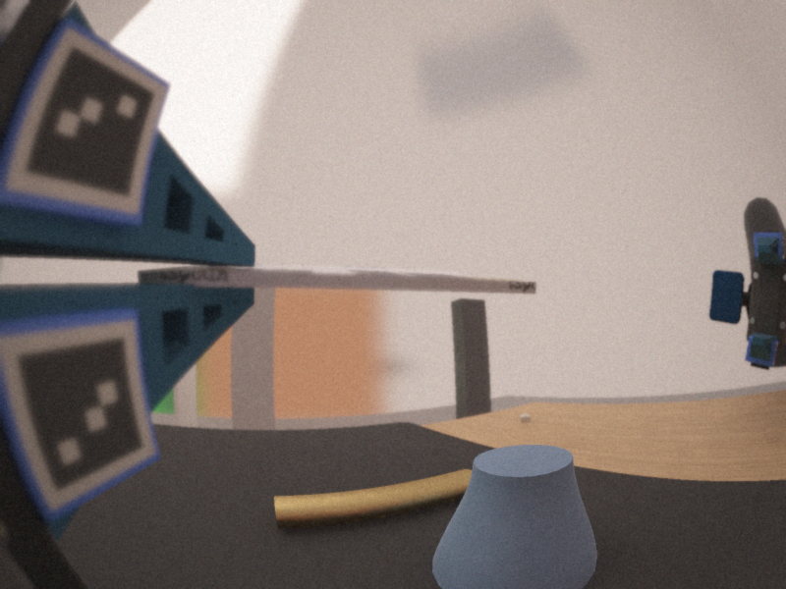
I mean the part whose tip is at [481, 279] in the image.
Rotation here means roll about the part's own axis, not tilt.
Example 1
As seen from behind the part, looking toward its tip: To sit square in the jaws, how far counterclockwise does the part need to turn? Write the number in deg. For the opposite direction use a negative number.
4
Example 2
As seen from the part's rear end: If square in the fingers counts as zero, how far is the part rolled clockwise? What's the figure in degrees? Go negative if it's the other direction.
4
